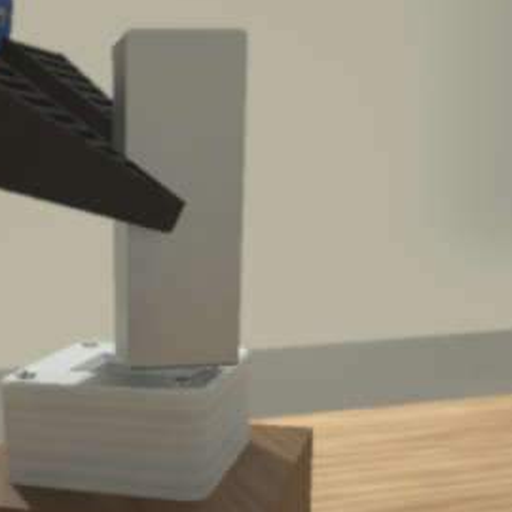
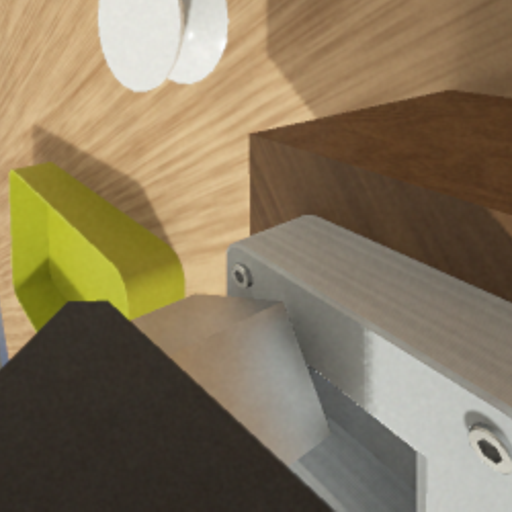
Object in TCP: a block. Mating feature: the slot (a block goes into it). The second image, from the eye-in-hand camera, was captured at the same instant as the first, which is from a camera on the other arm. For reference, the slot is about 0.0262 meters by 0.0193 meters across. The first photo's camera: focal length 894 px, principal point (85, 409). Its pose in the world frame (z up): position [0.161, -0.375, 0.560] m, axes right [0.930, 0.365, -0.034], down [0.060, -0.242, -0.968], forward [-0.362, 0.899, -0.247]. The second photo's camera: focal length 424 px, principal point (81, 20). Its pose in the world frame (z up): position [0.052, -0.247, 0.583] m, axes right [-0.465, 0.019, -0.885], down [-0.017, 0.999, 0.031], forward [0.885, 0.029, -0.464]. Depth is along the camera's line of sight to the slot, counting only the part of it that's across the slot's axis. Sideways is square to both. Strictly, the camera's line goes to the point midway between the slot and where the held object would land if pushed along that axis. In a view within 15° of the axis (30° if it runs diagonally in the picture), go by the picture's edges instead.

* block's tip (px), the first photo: (174, 360)
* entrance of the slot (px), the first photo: (143, 364)
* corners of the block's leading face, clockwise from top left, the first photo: (118, 355), (214, 351), (234, 365), (130, 370)
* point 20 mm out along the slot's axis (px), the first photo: (141, 280)
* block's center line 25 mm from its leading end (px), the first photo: (175, 249)
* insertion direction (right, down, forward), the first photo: [0.03, 0.97, 0.25]
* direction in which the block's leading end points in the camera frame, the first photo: [0.02, 0.97, 0.25]
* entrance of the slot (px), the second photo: (320, 441)
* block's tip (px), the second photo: (255, 350)
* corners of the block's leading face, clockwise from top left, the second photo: (202, 296), (284, 304), (327, 423), (230, 389)
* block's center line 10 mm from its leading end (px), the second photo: (214, 371)
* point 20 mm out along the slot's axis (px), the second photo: (234, 508)
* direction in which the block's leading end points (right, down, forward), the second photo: [0.89, -0.03, 0.45]
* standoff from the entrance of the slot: 3 mm
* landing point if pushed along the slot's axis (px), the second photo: (266, 343)
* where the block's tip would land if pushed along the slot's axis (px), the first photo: (174, 374)
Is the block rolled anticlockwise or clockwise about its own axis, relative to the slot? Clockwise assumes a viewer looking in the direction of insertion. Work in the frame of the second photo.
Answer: anticlockwise
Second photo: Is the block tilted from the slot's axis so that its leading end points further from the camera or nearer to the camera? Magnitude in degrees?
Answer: nearer, 1°
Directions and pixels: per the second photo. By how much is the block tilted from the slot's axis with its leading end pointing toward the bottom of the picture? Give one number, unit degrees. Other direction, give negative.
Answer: +1
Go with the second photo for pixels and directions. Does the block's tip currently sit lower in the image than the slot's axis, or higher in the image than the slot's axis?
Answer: higher
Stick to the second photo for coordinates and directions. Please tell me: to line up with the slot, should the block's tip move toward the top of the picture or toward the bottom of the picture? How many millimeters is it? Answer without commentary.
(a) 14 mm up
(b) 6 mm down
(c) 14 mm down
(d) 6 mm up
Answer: c
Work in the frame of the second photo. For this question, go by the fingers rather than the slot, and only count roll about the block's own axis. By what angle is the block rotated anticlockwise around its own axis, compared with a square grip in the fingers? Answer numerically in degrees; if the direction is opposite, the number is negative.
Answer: +28
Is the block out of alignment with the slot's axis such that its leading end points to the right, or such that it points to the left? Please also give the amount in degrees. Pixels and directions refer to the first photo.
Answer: left, 1°
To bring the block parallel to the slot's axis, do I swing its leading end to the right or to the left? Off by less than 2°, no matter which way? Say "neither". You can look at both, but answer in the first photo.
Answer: neither
